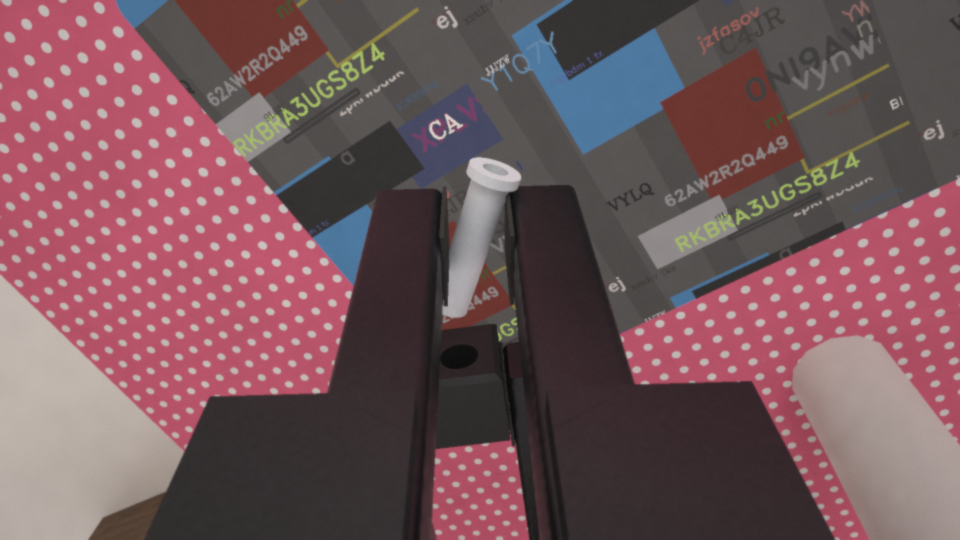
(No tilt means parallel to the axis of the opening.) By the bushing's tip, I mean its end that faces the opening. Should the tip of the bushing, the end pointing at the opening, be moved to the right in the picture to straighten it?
Yes
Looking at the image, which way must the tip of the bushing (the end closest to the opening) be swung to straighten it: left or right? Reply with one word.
right
